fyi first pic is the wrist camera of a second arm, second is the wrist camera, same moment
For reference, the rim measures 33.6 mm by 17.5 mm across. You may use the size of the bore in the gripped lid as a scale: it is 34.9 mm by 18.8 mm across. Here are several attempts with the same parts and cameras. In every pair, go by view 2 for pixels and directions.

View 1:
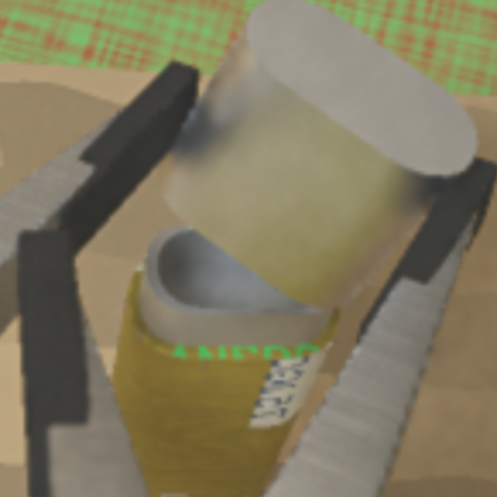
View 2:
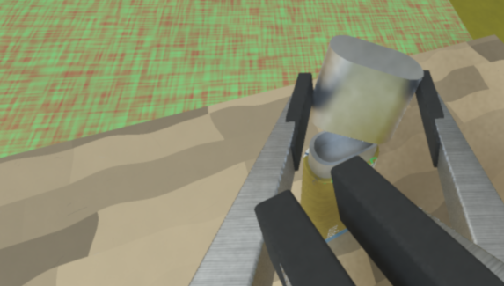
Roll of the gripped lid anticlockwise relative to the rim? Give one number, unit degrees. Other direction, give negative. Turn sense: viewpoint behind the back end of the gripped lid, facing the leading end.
-34
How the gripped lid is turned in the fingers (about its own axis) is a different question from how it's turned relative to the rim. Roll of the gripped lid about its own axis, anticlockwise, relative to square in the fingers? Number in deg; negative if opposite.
0

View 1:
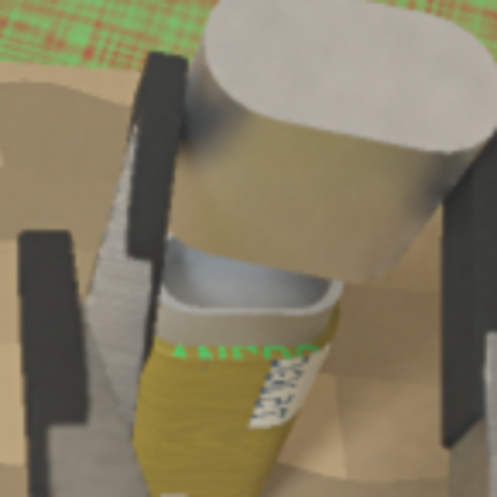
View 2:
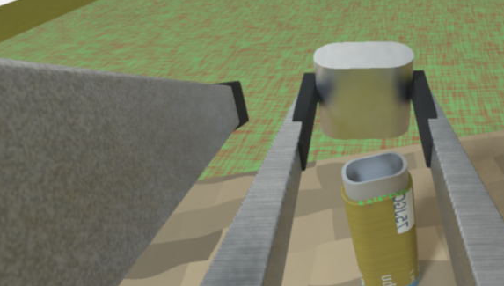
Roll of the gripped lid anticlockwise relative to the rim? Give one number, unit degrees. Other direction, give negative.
-9
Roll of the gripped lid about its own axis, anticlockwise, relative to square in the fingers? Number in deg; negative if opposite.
0

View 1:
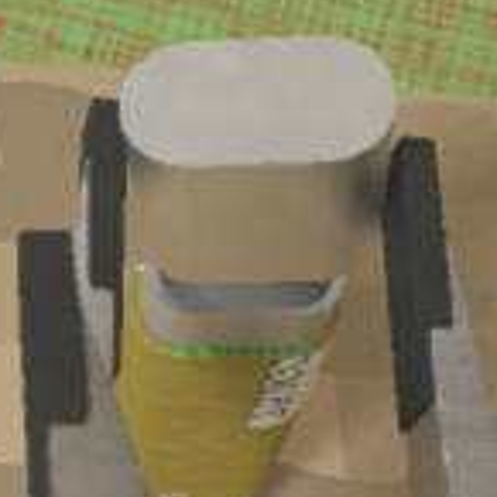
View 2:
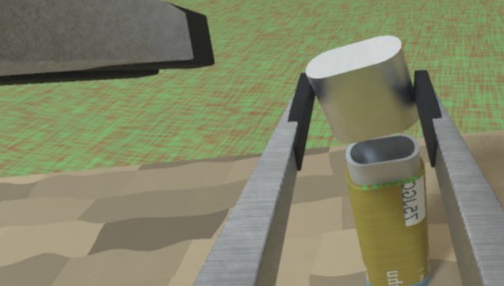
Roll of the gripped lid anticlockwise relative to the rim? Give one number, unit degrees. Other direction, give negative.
-4
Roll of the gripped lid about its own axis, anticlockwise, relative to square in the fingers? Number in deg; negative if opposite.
0

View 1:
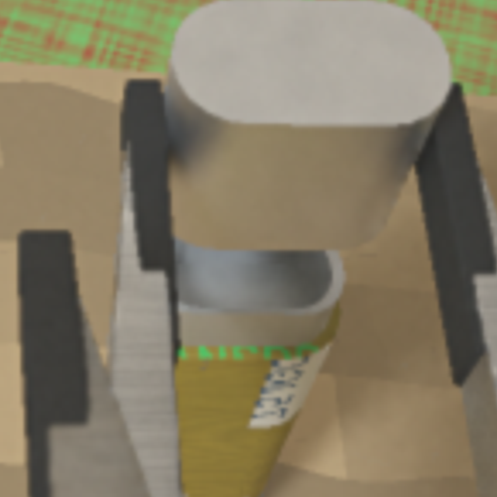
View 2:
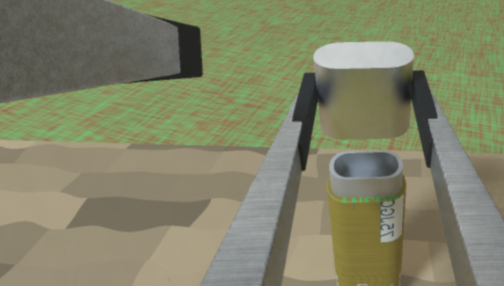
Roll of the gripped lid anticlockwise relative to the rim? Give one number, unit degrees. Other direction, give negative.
0
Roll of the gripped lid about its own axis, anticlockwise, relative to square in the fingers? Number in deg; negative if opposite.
0

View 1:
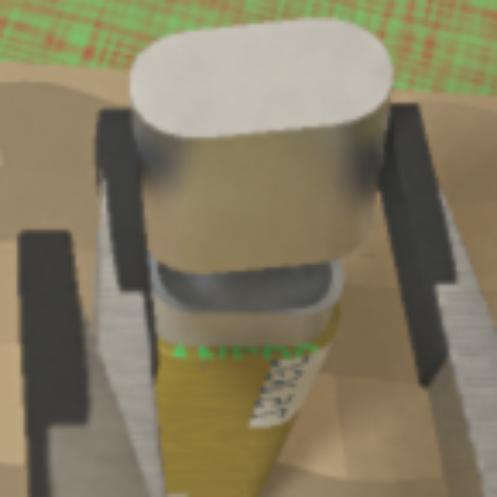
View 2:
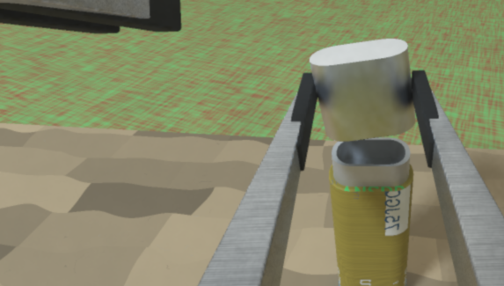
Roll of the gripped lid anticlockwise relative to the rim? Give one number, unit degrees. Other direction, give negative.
2
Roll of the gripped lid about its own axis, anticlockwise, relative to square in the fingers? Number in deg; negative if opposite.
0
